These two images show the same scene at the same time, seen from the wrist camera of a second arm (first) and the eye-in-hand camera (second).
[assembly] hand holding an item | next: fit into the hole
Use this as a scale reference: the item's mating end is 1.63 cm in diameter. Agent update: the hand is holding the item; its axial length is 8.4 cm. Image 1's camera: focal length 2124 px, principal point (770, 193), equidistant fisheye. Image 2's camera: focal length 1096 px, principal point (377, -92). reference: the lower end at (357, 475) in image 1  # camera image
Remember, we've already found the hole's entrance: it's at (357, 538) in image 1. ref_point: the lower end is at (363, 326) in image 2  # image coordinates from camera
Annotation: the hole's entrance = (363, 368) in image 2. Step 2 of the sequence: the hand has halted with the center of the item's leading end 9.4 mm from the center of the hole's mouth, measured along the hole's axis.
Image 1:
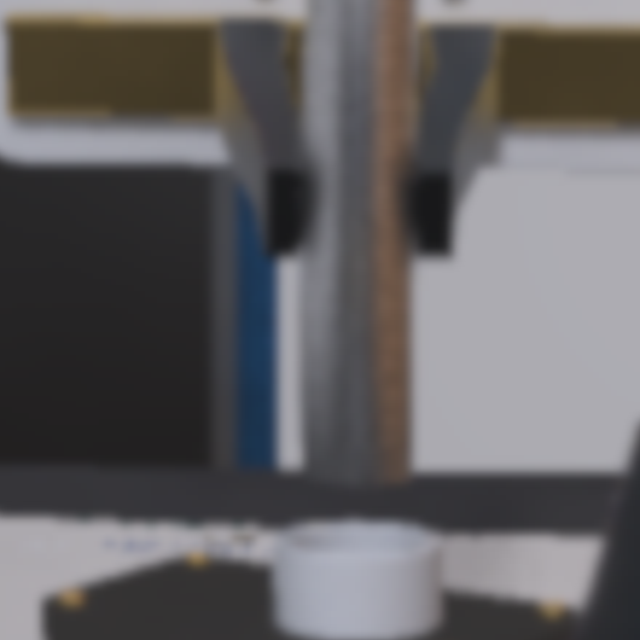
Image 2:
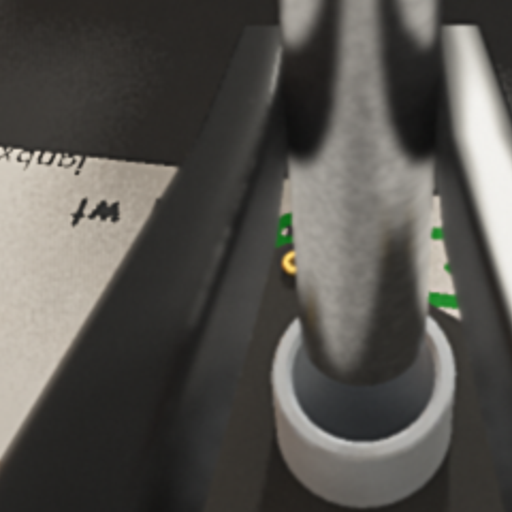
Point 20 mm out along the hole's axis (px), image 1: (357, 402)
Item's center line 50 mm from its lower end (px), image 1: (359, 127)
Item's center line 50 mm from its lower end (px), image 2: (360, 40)
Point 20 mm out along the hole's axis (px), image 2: (362, 277)
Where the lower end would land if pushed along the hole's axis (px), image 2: (363, 368)
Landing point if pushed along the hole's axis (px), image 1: (357, 538)
